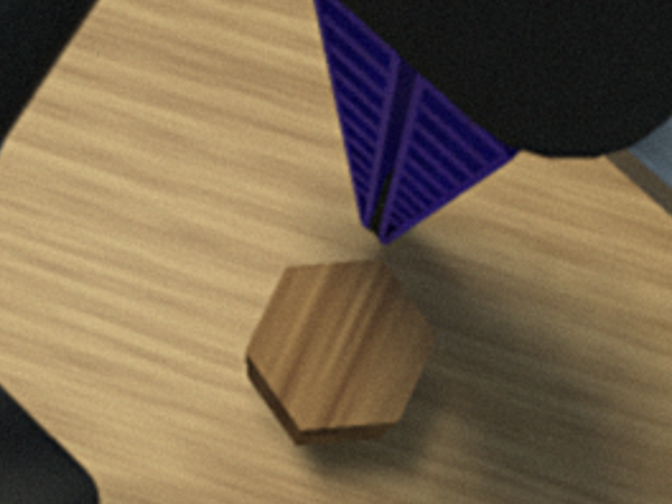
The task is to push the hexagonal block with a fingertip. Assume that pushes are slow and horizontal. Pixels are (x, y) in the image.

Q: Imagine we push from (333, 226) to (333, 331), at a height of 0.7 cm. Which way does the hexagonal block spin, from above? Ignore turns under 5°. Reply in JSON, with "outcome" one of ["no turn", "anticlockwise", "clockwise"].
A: {"outcome": "no turn"}
